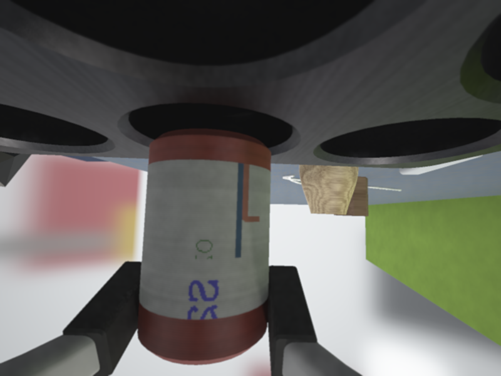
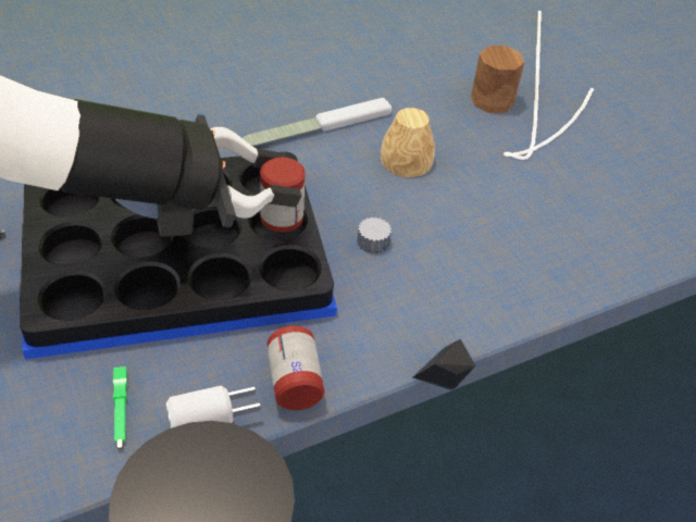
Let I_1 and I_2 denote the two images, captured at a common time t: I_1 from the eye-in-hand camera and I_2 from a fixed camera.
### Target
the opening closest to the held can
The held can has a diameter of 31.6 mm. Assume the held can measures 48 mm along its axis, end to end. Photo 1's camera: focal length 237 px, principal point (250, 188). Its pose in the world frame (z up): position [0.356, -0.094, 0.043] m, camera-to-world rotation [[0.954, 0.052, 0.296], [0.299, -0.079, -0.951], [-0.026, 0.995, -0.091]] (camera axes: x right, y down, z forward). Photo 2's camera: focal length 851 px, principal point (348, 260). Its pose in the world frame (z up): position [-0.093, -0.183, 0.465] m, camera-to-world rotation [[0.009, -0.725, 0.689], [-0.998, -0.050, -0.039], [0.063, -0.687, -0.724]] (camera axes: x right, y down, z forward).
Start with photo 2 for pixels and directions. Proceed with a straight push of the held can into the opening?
Yes. It's lined up and straight, so guide it straight in.
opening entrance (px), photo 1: (214, 141)
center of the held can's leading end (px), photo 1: (213, 145)
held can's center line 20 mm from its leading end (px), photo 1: (209, 219)
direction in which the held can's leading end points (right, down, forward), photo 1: [0.03, -1.00, 0.08]
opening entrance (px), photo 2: (278, 219)
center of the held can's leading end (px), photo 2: (281, 218)
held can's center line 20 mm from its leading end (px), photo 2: (282, 199)
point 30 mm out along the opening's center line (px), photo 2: (278, 189)
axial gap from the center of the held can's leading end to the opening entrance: 1 mm
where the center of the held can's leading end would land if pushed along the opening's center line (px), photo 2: (281, 219)
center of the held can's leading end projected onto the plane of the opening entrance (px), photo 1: (213, 143)
